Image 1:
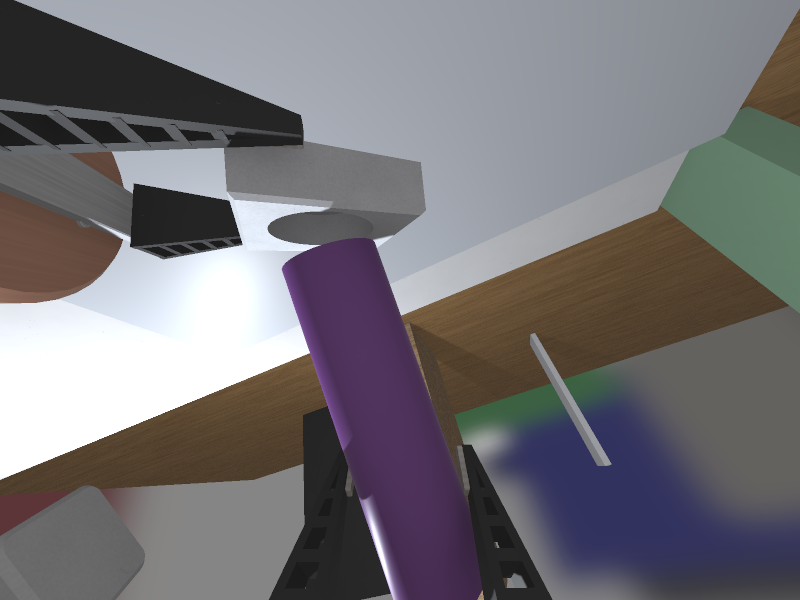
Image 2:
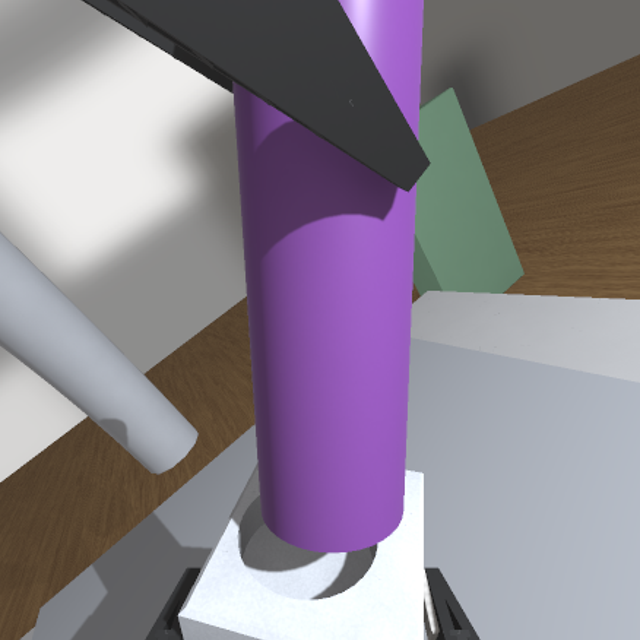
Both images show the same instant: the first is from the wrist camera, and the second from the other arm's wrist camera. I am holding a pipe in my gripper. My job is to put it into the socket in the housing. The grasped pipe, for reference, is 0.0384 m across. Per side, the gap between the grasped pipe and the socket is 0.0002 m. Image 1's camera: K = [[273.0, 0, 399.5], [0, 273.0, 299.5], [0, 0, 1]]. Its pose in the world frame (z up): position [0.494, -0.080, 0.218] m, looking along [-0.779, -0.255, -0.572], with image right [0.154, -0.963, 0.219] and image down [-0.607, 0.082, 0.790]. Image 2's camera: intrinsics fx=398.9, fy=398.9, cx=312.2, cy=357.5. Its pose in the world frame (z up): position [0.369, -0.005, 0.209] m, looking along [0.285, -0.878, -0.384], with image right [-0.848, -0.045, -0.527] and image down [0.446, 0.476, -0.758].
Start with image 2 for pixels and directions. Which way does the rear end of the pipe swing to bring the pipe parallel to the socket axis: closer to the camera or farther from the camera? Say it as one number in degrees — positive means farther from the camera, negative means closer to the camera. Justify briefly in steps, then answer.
If it were straight, the pipe would be seen about 42° from end-on
It's seen about 55° from end-on
Its rear end leans 55 - 42 = 13° farther from the camera, so its tip points closer to the camera
Final answer: -13

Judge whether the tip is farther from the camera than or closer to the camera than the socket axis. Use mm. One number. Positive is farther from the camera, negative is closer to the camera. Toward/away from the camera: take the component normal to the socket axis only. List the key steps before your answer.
Image 2: tip at (331, 501), socket at (308, 529)
Image 1: tip at (330, 258), socket at (323, 231)
Let g be the gap along the axis, d the offset away from image 2's camera, and s the offset to the right in image 2
s ≈ 6.2 mm
In image 2 it looks 7.2 mm out along the axis: 0.62 g + 0.79 d - 0.03 s = 7.2
In image 1 it looks 10.7 mm out along the axis: 0.95 g + 0.31 s = 10.7
Solving: g = 9.2 mm, d = 2.1 mm
Final answer: +2.1

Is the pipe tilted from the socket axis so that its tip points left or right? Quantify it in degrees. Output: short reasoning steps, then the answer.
Tip at (331, 501)
50 mm back along its center line: (329, 320)
If it were straight, that would be at (341, 335)
The difference has a component of 11.6 px left
At about 4.41 px/mm, that's 11.6 / 4.41 = 2.6 mm
Its rear end leans asin(2.6 / 50) = 3° that way, so its tip points right
Final answer: Right, 3 degrees

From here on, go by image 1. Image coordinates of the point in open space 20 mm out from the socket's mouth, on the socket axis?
(327, 282)

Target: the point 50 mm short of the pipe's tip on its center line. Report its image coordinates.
(371, 374)

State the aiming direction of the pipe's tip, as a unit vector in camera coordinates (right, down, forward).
[-0.34, -0.94, 0.05]

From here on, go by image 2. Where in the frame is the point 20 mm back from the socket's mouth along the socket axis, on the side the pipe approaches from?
(309, 477)

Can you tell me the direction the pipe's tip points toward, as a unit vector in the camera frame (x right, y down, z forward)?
[0.02, 0.97, 0.26]

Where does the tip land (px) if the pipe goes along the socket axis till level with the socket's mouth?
(330, 524)

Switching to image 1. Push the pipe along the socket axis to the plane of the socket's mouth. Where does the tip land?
(328, 235)
